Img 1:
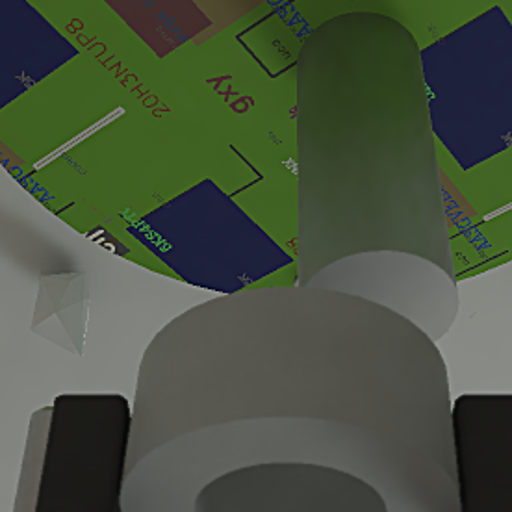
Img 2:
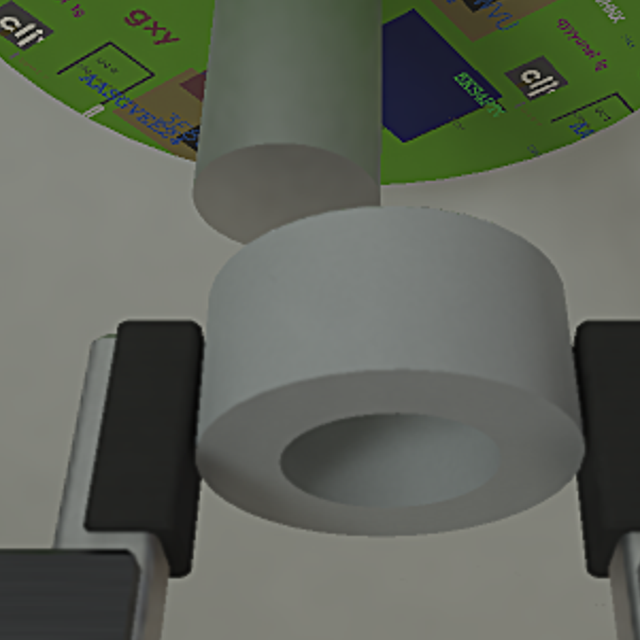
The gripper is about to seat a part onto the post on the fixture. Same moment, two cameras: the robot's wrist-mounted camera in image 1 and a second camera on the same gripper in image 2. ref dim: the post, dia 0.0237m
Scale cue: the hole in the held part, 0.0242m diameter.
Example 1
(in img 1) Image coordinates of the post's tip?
[378, 308]

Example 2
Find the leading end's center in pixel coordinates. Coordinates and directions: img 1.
[293, 389]

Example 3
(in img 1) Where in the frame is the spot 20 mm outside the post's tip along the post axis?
[387, 417]

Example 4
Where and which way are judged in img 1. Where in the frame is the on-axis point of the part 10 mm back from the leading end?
[291, 450]

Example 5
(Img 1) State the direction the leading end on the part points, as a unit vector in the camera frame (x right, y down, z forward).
[0.02, -0.74, 0.67]

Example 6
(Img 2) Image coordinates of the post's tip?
[287, 201]

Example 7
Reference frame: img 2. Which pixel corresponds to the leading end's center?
[387, 310]

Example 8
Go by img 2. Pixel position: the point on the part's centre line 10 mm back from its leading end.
[388, 385]

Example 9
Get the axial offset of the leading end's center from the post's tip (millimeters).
16

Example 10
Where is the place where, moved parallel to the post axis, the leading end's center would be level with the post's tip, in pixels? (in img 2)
[387, 203]

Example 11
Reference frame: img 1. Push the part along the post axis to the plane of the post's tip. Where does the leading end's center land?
[292, 305]

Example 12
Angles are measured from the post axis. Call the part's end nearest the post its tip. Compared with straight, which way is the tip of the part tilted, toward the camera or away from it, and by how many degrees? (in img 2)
Away from the camera, 2°

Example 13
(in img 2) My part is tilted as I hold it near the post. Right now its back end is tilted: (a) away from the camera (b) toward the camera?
b

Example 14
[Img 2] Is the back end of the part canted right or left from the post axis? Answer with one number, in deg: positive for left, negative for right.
-1

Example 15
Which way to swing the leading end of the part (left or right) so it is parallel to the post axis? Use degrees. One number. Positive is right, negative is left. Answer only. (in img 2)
1

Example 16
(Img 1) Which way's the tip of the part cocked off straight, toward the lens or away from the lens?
Toward

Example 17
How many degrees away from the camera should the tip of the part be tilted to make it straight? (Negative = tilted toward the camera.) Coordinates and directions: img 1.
2°
